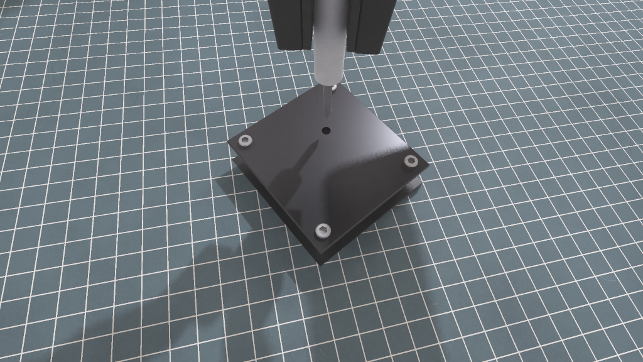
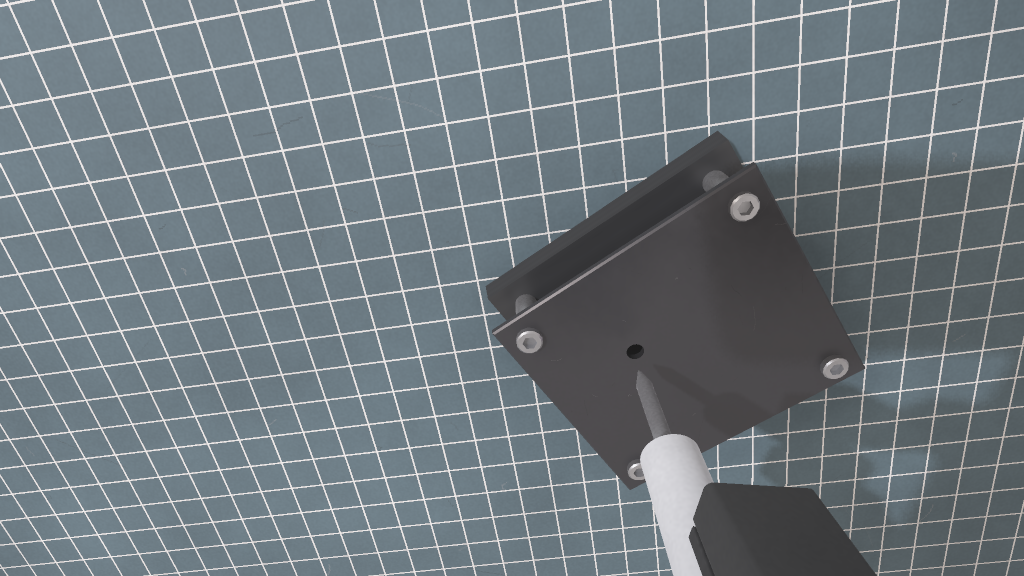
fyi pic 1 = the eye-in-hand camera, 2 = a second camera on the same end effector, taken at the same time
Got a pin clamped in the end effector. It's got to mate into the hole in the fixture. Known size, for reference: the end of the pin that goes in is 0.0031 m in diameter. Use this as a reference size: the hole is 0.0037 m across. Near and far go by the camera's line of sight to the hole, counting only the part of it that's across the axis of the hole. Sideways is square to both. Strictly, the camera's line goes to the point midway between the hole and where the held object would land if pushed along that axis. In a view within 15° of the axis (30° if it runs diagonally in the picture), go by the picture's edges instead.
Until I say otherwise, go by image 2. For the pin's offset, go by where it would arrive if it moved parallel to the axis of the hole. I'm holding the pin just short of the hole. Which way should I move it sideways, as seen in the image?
Right.

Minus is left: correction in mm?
0.7 mm

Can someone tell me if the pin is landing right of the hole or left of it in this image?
It's landing left of it.
